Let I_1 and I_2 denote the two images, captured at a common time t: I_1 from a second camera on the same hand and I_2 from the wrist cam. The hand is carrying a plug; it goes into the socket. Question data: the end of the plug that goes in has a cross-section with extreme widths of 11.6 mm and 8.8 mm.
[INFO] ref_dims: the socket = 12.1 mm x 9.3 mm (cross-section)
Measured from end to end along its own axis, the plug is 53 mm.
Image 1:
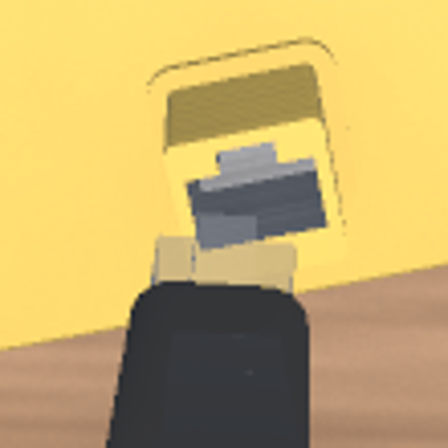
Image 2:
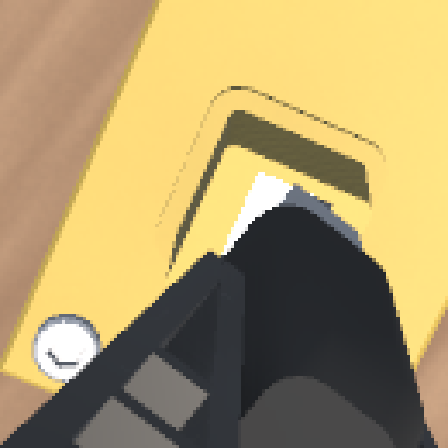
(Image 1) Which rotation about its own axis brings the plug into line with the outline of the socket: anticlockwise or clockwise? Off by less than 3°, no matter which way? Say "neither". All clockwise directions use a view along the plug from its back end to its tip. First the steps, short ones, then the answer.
Across its tip, its midline runs from (157, 269) to (292, 277)
Matched to the socket, that would run from (158, 284) to (291, 261)
So it's rolled about 15° clockwise
Final answer: Anticlockwise
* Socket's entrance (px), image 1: (256, 204)
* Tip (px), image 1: (224, 273)
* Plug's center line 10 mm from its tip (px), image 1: (220, 323)
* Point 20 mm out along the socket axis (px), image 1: (261, 295)
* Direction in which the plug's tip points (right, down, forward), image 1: [0.04, -0.49, 0.87]
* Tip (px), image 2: (282, 260)
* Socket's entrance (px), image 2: (268, 248)
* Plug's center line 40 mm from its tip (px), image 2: (292, 406)
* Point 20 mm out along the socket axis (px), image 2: (265, 313)
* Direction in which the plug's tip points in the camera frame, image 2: [-0.01, -0.26, 0.96]
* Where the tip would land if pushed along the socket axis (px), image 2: (283, 218)
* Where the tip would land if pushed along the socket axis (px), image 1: (223, 210)
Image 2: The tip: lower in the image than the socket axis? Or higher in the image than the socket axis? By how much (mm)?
Higher, 2.8 mm
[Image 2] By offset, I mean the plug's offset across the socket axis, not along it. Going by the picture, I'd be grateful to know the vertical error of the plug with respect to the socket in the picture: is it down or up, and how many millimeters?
Up, 2.8 mm
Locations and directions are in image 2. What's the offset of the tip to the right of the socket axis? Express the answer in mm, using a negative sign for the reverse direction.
+1.3
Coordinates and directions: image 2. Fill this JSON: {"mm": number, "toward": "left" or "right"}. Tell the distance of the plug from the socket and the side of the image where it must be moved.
{"mm": 1.3, "toward": "left"}
